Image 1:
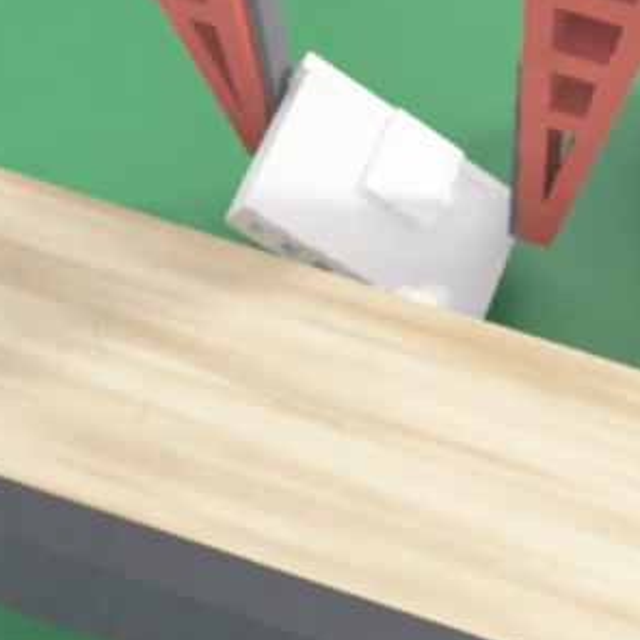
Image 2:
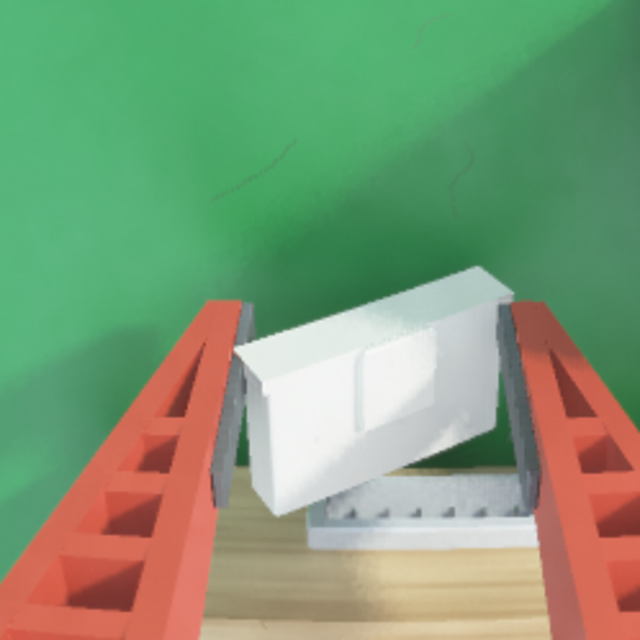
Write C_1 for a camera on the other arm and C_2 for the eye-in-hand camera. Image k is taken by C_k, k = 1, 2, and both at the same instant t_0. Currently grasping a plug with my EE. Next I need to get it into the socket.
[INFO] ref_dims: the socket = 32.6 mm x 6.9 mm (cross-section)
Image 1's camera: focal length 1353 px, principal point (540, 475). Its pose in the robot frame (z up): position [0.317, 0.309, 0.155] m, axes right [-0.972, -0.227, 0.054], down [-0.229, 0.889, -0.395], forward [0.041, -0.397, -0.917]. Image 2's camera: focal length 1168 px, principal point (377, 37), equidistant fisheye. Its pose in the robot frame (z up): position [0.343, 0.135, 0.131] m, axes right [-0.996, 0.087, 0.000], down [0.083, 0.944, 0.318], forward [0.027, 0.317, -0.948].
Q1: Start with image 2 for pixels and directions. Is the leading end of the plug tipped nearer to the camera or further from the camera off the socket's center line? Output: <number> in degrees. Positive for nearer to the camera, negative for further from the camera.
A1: -2
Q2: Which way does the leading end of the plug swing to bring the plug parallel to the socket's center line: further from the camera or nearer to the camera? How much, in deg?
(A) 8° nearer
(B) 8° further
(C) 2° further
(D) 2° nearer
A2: D
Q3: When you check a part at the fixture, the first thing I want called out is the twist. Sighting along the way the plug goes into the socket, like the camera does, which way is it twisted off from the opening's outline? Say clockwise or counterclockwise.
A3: counterclockwise
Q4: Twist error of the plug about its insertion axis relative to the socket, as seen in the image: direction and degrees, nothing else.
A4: counterclockwise 32°
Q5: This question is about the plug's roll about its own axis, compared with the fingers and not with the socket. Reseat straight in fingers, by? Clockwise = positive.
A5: +32°
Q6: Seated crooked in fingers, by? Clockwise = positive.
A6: -32°
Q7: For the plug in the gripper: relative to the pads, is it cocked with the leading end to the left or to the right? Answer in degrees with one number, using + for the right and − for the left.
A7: 0
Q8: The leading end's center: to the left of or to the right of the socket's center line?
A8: Left
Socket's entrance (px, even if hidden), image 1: (407, 350)
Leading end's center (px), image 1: (351, 286)
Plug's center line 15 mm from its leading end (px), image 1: (396, 185)
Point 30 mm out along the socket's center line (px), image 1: (491, 151)
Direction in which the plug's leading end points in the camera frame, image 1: [-0.32, 0.88, -0.35]
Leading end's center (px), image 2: (377, 457)
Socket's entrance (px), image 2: (452, 500)
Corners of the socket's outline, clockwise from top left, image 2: (325, 483), (574, 480), (581, 514), (323, 518)
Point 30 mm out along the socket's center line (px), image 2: (460, 306)
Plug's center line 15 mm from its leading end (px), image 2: (378, 364)
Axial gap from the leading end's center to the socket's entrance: 6.5 mm
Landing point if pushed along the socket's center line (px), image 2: (377, 495)
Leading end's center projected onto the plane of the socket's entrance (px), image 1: (331, 330)
